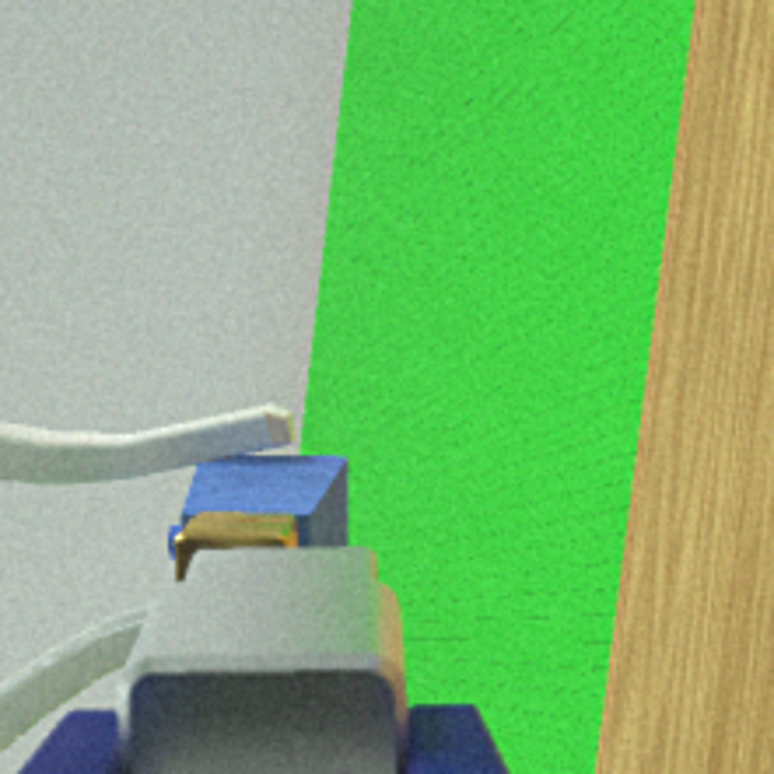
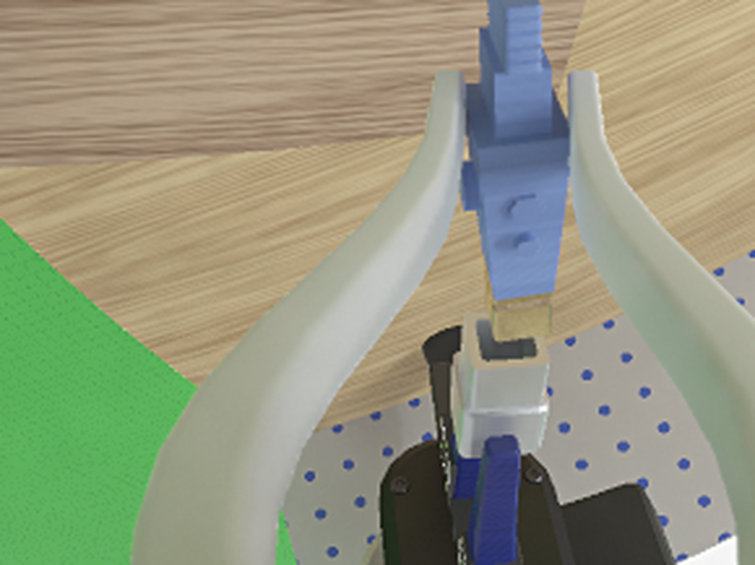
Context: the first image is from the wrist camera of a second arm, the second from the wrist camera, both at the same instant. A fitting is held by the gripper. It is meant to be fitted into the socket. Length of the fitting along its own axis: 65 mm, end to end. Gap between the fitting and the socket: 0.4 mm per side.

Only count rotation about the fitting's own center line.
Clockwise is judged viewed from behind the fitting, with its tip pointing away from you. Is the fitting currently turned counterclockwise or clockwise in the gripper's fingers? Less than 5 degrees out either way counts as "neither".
Counterclockwise
